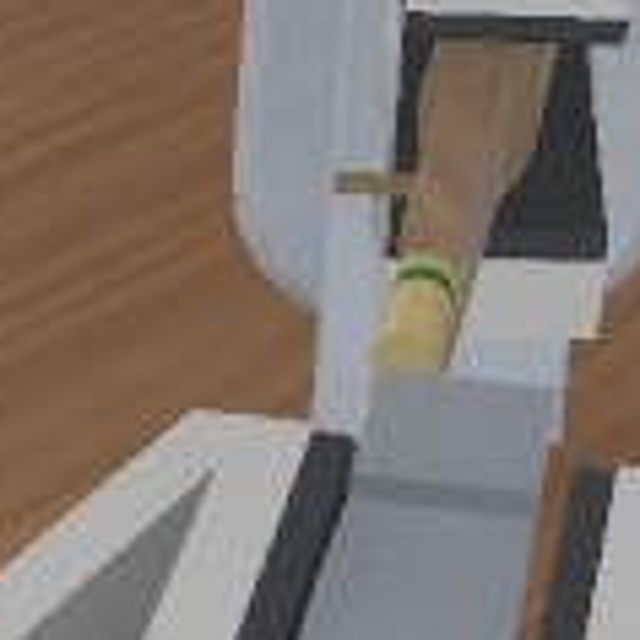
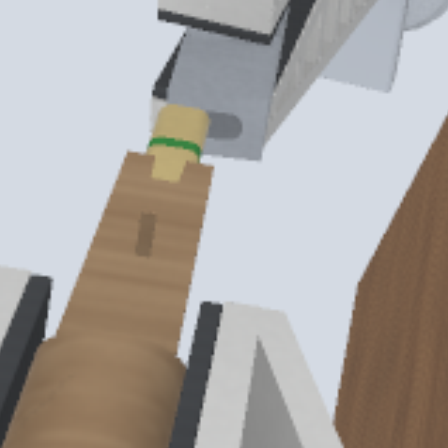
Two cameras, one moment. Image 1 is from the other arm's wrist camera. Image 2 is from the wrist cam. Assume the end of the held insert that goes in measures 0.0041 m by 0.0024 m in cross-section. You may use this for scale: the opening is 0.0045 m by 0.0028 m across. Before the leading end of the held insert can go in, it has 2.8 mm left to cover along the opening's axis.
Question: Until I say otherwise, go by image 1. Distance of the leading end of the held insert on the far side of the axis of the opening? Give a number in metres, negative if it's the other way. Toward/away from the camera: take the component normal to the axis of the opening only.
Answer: -0.0020
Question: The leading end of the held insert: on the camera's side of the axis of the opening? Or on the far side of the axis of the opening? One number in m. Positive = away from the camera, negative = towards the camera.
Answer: -0.0020
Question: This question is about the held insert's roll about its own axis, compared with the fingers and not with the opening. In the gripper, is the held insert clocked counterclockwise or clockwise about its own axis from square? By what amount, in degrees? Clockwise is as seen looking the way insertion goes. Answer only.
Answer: 0.0 degrees
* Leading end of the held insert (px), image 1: (401, 377)
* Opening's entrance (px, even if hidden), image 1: (455, 477)
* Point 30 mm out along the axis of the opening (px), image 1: (533, 150)
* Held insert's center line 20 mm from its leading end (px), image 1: (466, 156)
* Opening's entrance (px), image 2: (215, 125)
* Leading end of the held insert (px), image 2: (184, 117)
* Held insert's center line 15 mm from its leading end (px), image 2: (144, 254)
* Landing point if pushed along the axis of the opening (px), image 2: (190, 95)
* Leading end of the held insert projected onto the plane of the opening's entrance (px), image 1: (390, 414)
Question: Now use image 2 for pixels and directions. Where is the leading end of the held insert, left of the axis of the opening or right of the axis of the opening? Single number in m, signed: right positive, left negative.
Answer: -0.0026
